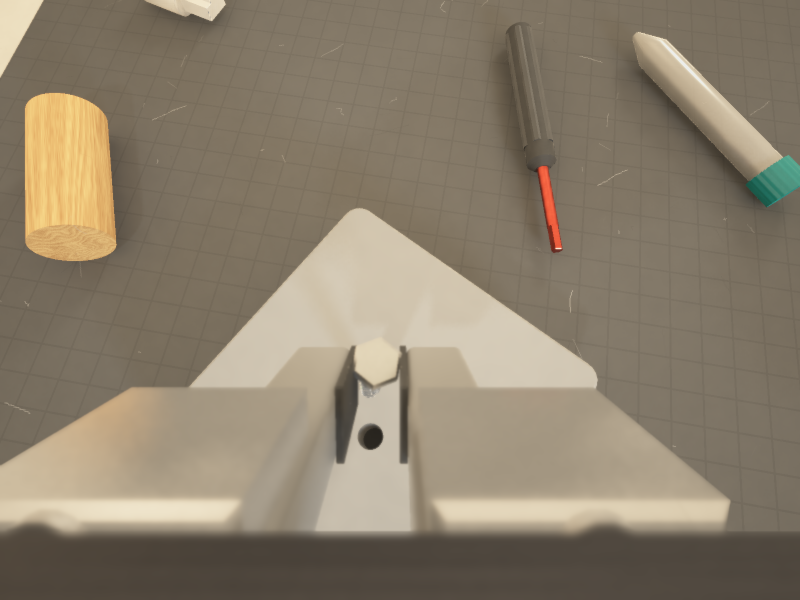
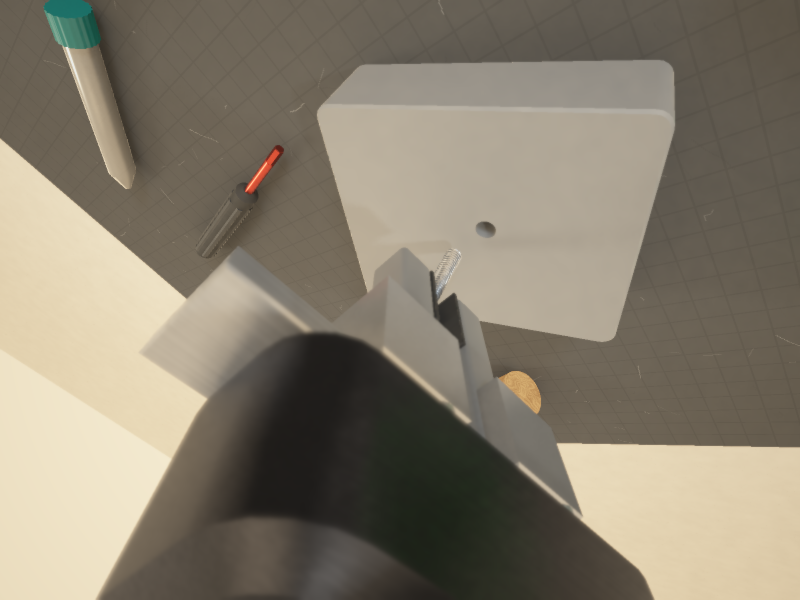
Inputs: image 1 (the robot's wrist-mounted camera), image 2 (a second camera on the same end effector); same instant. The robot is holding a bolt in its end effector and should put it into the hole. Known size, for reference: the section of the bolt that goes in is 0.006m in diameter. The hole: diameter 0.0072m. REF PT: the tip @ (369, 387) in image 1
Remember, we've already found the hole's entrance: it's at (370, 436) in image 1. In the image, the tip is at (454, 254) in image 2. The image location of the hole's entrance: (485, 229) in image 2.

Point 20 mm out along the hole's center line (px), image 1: (365, 433)
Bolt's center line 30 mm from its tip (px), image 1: (375, 368)
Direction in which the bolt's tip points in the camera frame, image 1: [-0.10, 0.31, 0.94]
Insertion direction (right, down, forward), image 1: [0.00, 0.32, 0.95]
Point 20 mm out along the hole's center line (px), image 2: (470, 269)
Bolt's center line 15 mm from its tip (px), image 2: (439, 280)
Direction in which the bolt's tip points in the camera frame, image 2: [0.41, -0.65, 0.64]
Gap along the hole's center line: 5.9 mm
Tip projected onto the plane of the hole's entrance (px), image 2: (458, 244)
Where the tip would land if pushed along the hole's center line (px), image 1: (370, 389)
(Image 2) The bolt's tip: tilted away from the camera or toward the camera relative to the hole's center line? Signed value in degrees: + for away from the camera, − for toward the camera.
4
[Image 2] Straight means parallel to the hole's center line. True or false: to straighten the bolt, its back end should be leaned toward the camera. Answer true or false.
false
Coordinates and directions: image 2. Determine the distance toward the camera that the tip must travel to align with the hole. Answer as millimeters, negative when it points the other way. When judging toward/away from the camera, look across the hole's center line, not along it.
10.8
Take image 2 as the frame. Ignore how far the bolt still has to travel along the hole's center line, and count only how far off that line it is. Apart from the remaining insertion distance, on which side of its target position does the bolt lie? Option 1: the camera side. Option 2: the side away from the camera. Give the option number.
2
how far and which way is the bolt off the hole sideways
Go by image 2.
7.0 mm left
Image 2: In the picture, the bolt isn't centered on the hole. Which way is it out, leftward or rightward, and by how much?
Leftward, 7.0 mm
